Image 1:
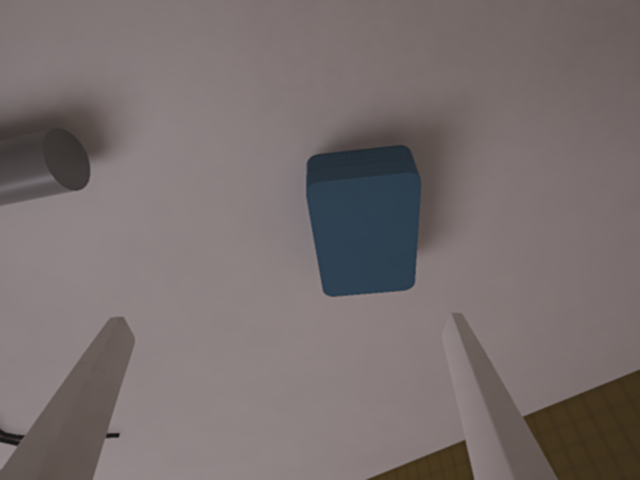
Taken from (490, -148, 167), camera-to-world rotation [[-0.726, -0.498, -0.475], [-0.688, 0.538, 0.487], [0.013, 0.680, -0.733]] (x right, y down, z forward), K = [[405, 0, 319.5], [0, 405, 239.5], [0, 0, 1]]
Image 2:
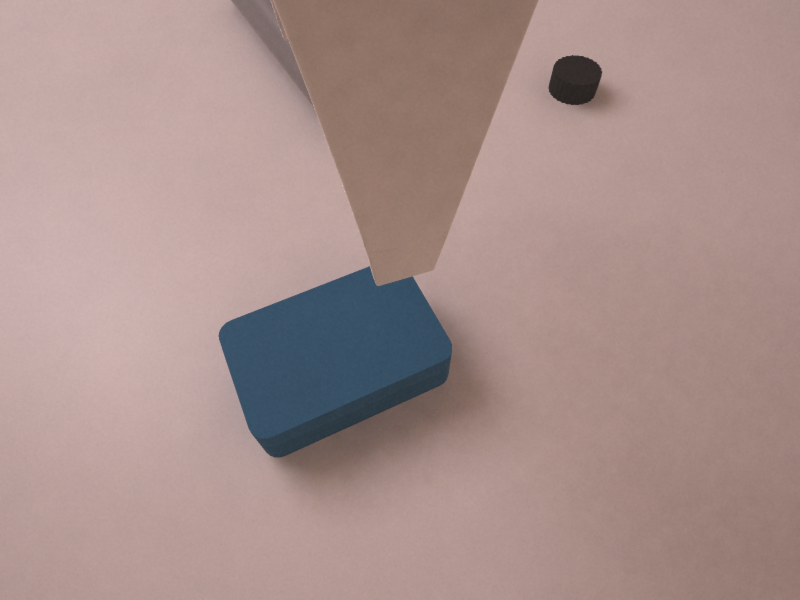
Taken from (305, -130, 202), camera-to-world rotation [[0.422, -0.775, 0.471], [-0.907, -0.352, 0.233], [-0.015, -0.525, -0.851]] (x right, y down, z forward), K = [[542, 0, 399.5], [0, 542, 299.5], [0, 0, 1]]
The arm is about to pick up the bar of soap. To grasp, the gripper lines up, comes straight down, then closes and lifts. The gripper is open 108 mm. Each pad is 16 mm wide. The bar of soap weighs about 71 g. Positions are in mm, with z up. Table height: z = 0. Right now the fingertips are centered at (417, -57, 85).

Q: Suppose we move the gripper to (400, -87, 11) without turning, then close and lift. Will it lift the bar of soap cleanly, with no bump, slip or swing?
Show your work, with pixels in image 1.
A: Open fingertips: (248, 178) and (482, 176)
Their height above the table: 11 mm
Way in: clear.
The fingers overlap it by 12 mm from their tips.
Width at the pads: 50 mm
Once gripped, the pads press on it head-on.
Weight: about 71 g
Center of mass: (363, 228), 31 mm horizontally from the middle of where it's gripped
The pads can hold that.
Answer: Yes
